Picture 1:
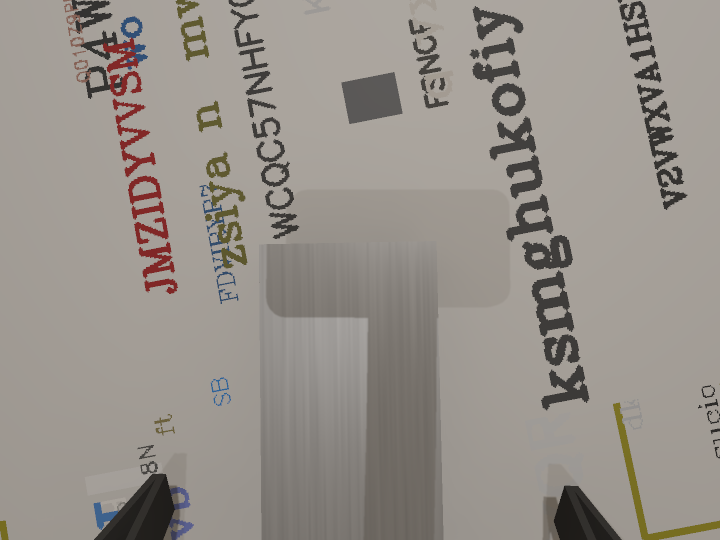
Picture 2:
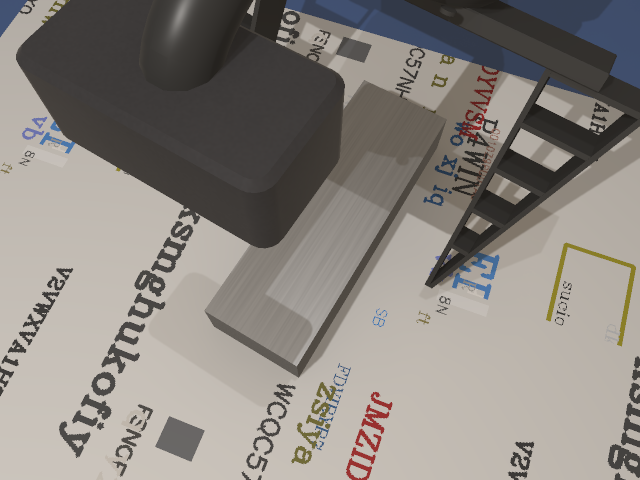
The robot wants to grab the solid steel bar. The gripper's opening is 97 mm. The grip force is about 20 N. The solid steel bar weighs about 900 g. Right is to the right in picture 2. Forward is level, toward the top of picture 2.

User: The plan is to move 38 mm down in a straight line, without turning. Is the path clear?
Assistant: No
